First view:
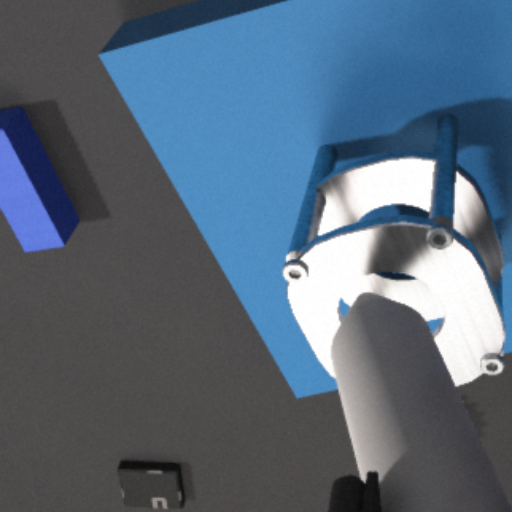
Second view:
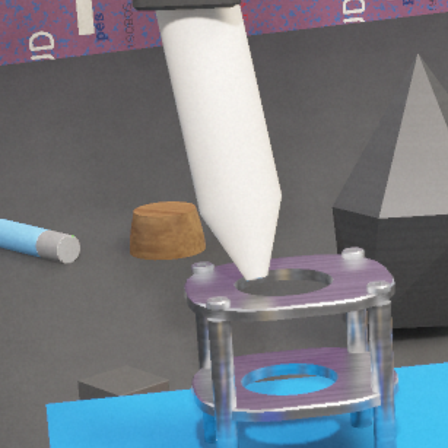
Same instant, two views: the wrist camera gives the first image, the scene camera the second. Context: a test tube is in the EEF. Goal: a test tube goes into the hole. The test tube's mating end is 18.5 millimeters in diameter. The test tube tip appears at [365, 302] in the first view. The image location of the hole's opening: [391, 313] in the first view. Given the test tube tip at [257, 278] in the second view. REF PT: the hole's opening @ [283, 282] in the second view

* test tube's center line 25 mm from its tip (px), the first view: [390, 371]
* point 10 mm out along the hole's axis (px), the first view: [387, 349]
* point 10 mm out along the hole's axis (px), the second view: [281, 238]
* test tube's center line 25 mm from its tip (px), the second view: [232, 168]
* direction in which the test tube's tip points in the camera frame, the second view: [0.21, 0.98, -0.02]
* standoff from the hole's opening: 2.3 mm
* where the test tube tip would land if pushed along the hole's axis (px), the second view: [257, 288]
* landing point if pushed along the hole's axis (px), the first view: [367, 294]
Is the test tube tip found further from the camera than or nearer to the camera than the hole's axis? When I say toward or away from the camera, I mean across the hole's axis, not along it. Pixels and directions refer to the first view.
nearer
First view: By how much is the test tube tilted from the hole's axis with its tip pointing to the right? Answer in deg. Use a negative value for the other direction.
-14.5
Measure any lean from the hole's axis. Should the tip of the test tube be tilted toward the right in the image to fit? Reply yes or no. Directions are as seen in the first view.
yes
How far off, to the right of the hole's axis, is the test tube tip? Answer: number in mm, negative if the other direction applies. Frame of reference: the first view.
-5.4
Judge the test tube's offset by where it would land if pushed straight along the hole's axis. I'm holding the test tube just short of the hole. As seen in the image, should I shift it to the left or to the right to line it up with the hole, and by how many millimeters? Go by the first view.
To the right, 5.4 mm
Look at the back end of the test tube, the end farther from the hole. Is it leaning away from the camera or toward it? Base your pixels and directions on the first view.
Toward it
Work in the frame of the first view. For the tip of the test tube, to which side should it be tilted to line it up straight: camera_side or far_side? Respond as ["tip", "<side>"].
["tip", "camera_side"]
